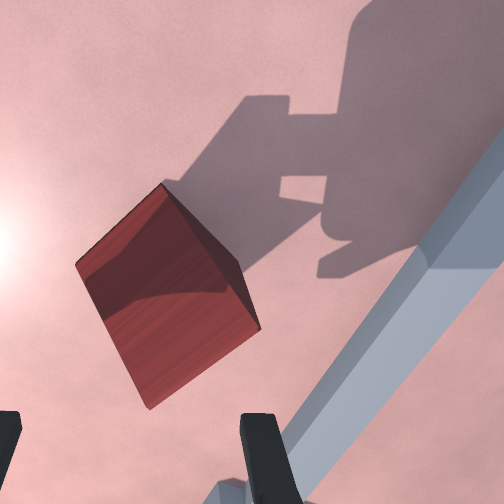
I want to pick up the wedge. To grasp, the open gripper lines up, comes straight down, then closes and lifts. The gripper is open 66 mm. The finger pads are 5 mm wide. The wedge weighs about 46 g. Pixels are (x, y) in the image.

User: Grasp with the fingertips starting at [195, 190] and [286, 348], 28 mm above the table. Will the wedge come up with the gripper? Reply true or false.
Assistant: false
